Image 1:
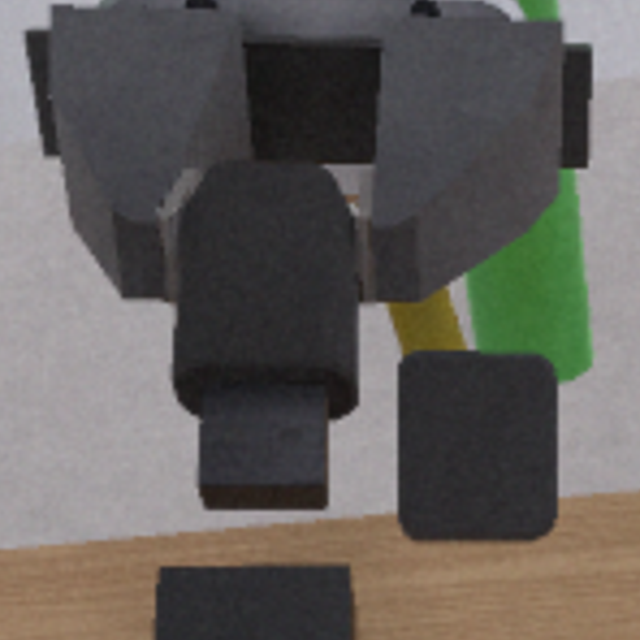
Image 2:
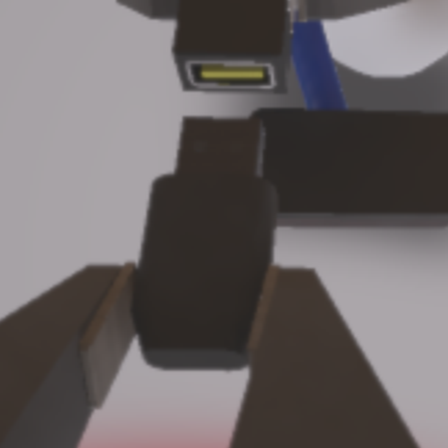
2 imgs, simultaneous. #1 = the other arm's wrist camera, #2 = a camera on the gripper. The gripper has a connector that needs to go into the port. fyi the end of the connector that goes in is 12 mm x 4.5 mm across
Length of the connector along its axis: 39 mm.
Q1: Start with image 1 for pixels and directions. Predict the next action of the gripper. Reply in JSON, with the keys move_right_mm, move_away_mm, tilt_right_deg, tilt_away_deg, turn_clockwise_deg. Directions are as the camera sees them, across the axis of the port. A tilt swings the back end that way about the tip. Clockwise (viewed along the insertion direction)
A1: {"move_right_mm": 0.0, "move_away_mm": -0.1, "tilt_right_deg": 0, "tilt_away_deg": 0, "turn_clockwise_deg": 0}

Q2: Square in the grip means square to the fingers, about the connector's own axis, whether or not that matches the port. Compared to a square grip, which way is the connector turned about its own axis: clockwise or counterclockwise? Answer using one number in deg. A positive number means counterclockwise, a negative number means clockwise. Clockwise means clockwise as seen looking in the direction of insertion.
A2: 0
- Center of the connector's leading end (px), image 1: (263, 498)
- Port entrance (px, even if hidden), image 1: (261, 588)
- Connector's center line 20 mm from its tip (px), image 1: (268, 330)
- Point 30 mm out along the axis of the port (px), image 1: (269, 330)
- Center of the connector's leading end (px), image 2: (224, 125)
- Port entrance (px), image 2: (231, 74)
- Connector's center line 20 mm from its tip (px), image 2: (210, 237)
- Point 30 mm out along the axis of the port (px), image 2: (210, 237)
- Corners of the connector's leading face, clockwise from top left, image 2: (182, 115), (261, 116), (265, 134), (187, 133)
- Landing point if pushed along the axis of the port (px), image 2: (230, 74)
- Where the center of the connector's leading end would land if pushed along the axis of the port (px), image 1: (261, 589)
